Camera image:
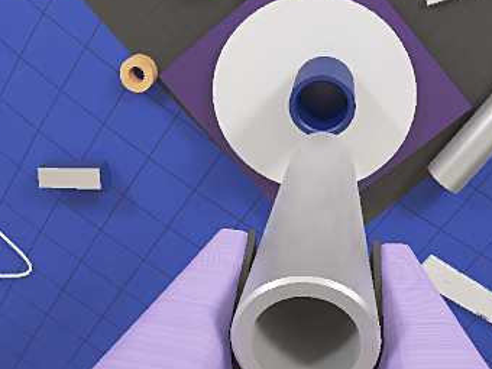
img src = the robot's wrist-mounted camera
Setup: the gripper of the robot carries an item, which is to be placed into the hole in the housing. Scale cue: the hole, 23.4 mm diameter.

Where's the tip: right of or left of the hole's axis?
Right
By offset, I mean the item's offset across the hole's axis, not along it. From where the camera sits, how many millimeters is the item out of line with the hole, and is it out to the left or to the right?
2.1 mm, to the right
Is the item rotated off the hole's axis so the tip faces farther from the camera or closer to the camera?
Farther
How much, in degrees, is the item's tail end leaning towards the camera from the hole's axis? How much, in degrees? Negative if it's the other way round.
11
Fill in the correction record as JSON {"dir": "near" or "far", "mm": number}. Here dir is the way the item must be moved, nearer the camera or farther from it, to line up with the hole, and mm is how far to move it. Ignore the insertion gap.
{"dir": "near", "mm": 3.4}
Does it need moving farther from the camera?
No.
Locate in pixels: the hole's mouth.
(322, 106)
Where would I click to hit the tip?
(322, 162)
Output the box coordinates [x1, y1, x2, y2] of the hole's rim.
[296, 82, 347, 130]
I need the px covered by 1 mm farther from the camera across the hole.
2.1
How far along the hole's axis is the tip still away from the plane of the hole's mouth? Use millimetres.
54.5 mm
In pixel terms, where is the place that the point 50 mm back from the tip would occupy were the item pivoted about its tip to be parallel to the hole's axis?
(316, 230)
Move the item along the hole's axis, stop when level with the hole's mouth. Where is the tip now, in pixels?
(326, 114)
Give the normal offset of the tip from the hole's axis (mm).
4.0 mm
